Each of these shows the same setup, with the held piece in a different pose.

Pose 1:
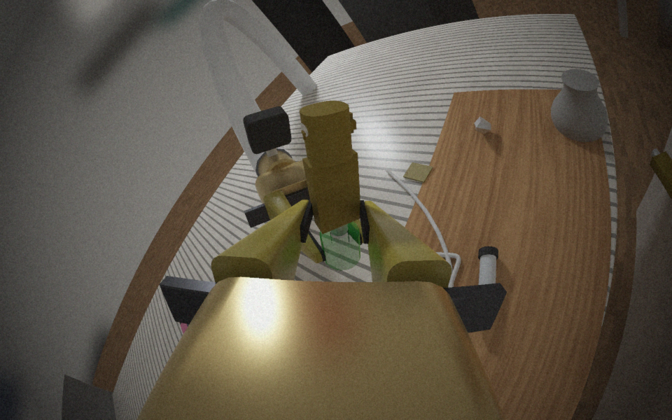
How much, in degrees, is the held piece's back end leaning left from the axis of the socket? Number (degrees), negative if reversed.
0

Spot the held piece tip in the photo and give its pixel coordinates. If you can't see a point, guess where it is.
(339, 230)

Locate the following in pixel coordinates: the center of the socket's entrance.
(339, 231)

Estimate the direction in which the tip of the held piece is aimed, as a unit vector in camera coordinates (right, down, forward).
[0.09, 0.76, 0.65]

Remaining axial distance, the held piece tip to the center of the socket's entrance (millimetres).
1.4 mm

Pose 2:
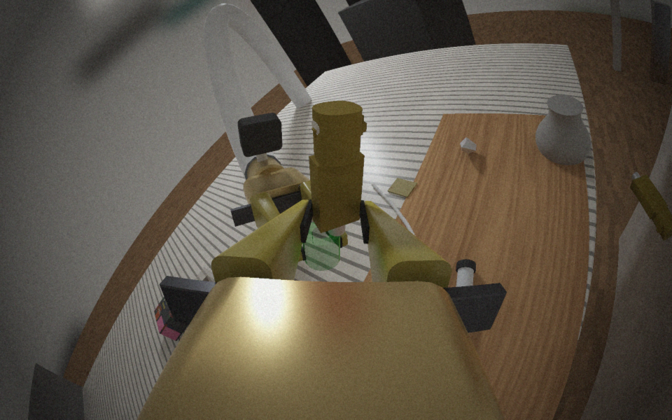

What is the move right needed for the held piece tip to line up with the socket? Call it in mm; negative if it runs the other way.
-10.0

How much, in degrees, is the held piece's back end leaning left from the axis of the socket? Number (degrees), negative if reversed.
0

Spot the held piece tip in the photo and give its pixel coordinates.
(336, 230)

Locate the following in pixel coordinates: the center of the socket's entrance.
(320, 232)

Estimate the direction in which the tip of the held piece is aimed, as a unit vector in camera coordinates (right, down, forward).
[-0.01, 0.76, 0.65]

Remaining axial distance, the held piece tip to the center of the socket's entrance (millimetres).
5.4 mm

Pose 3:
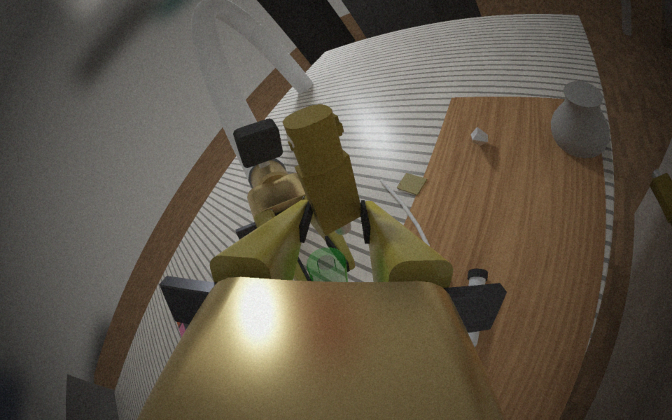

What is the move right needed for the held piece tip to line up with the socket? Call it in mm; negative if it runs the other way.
-14.0

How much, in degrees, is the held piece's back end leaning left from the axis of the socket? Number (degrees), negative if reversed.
8

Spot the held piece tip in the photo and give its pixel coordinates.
(343, 228)

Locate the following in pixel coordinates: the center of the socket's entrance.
(326, 262)

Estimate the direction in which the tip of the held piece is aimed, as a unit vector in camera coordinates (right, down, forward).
[0.21, 0.68, 0.70]

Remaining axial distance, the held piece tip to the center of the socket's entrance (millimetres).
15.2 mm
